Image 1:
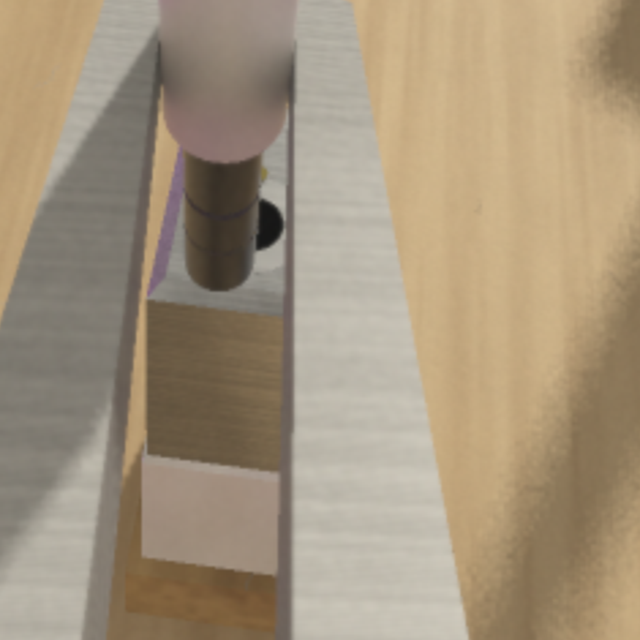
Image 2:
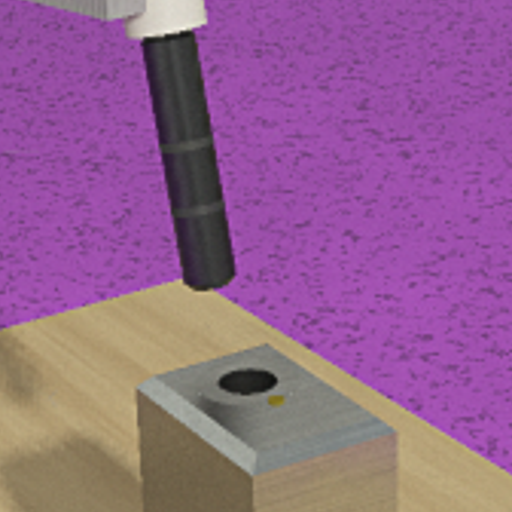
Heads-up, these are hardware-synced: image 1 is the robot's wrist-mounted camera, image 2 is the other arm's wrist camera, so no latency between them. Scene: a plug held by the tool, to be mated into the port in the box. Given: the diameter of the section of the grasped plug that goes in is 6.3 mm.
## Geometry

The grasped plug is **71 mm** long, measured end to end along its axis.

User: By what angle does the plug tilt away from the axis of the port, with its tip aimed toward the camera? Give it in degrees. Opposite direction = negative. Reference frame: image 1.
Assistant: -13
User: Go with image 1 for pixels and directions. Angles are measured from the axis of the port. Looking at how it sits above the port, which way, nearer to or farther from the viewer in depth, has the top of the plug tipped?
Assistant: Toward the viewer
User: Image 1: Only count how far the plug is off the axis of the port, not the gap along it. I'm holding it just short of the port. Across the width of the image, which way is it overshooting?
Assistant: To the left.
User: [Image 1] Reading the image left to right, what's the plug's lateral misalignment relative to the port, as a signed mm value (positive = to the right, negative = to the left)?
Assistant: -2.6 mm
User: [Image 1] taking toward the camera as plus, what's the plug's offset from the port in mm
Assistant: +10.5 mm
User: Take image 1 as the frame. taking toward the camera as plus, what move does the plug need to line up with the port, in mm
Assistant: -10.5 mm
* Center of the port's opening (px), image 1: [249, 223]
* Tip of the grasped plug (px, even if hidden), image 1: [219, 262]
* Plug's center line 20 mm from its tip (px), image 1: [222, 165]
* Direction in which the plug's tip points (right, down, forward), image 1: [-0.05, 0.55, 0.83]
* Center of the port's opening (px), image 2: [247, 381]
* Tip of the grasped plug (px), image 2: [211, 286]
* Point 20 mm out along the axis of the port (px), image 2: [241, 217]
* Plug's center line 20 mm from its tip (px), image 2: [181, 116]
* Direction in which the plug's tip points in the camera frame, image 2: [0.18, 0.95, 0.25]
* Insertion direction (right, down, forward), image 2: [0.07, 0.89, 0.44]
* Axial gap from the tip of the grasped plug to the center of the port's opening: 7.7 mm
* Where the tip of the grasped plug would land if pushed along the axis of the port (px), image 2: [214, 346]
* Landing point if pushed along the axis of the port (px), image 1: [216, 311]
